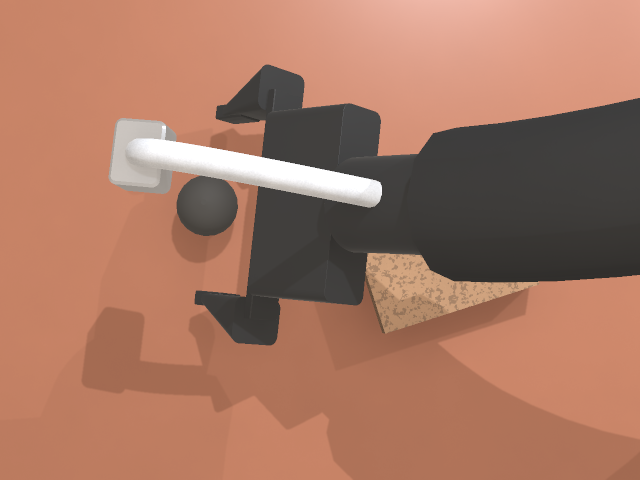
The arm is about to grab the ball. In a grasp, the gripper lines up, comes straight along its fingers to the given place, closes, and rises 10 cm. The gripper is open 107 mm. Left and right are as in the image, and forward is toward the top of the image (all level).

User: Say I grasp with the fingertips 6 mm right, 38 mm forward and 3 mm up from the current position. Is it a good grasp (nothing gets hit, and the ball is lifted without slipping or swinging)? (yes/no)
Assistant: no
